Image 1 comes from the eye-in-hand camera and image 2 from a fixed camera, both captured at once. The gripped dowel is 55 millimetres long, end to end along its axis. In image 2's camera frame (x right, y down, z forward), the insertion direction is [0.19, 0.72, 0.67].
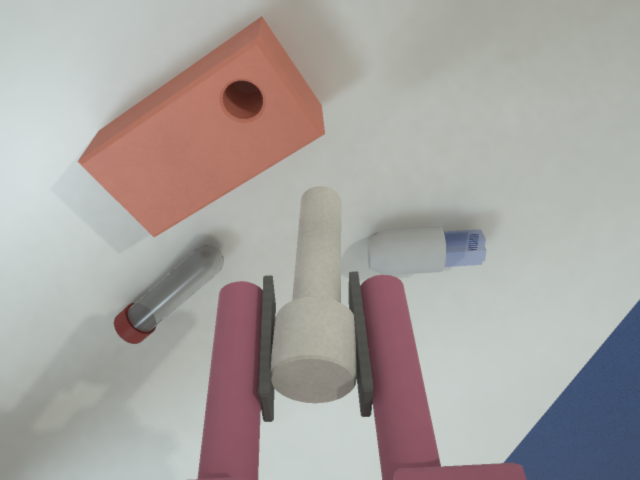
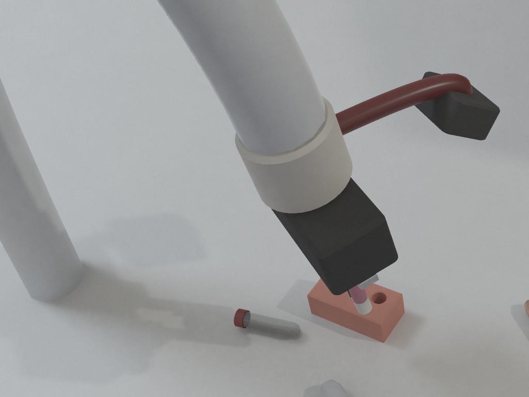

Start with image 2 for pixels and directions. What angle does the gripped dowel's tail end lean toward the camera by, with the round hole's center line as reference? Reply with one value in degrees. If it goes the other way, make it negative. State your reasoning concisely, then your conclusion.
Tip at x=364, y=308
10 mm back along its center line: x=360, y=299
If it were straight, that would be at x=363, y=299
The difference has a component of 0.1 px away from the camera
At about 1.07 px/mm, that's 0.1 / 1.07 = 0.1 mm
Its tail end leans asin(0.1 / 10) = 1° that way, so its tip points toward the camera
Final answer: -1
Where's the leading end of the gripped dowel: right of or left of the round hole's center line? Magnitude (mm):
Left, 11.6 mm
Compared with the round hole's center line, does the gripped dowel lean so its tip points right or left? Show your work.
Tip at x=364, y=308
10 mm back along its center line: x=360, y=299
If it were straight, that would be at x=363, y=299
The difference has a component of 2.5 px left
At about 1.4 px/mm, that's 2.5 / 1.4 = 1.8 mm
Its tail end leans asin(1.8 / 10) = 10° that way, so its tip points right
Final answer: Right
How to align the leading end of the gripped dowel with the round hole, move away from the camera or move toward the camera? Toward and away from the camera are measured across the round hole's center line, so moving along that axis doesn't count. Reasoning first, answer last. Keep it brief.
Image 2: tip at x=364, y=308, round hole at x=379, y=297
Image 1: tip at x=321, y=202, round hole at x=242, y=101
Let g be the gap along the axis, d the offset away from image 2's camera, and s the offset to the right in image 2
s ≈ -11.6 mm
In image 2 it looks -6.4 mm out along the axis: 0.65 g + 0.76 d + 0.01 s = -6.4
In image 1 it looks 25.4 mm across the axis (right is positive): -1.0 d + 0.1 s = 25.4
Solving: g = 21.4 mm, d = -26.6 mm
Final answer: Away
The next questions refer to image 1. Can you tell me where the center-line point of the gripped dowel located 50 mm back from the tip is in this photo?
x=313, y=360
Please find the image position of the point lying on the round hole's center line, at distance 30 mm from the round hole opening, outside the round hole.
x=233, y=148
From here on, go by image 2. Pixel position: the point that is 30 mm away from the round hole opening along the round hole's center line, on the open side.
x=374, y=270
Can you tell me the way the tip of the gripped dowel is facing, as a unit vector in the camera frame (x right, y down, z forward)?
[0.36, 0.69, 0.63]
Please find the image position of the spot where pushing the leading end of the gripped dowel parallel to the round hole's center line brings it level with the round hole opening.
x=368, y=327
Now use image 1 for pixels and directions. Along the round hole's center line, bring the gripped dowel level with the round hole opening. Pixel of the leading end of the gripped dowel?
x=318, y=165
